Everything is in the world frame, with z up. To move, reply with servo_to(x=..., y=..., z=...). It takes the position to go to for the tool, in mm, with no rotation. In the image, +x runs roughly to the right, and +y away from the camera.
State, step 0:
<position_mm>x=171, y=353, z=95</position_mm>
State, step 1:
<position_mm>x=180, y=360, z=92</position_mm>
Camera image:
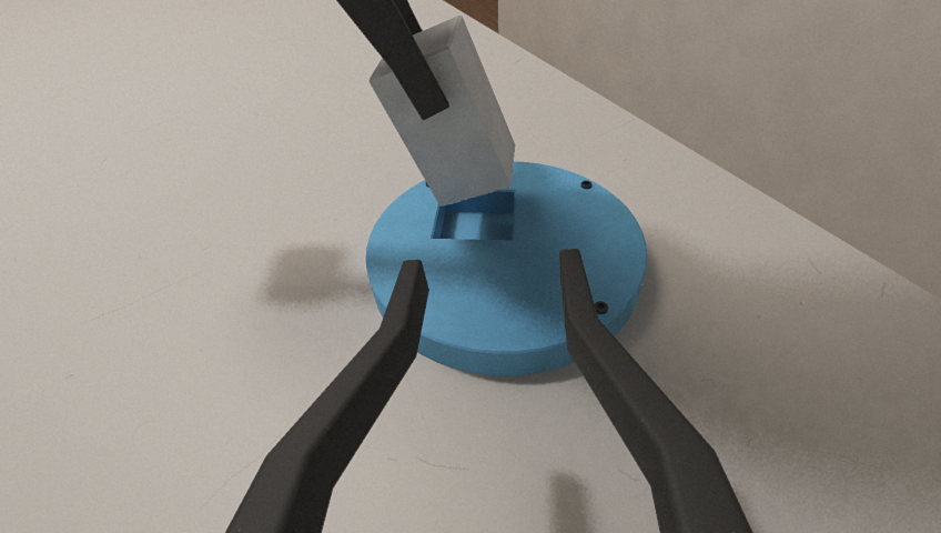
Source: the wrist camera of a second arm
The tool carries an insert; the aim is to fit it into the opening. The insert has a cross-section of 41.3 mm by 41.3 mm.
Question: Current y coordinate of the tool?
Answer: 360
